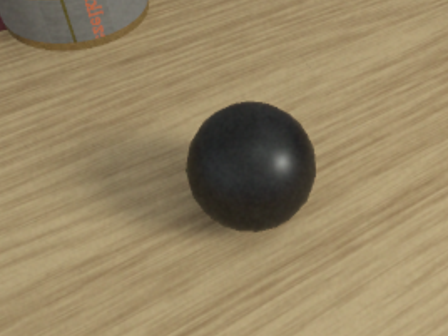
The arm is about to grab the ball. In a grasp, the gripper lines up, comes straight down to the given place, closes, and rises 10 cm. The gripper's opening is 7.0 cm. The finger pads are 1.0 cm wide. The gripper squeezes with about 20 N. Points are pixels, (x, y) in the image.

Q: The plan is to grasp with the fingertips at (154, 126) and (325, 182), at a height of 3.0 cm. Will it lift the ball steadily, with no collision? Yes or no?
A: Yes
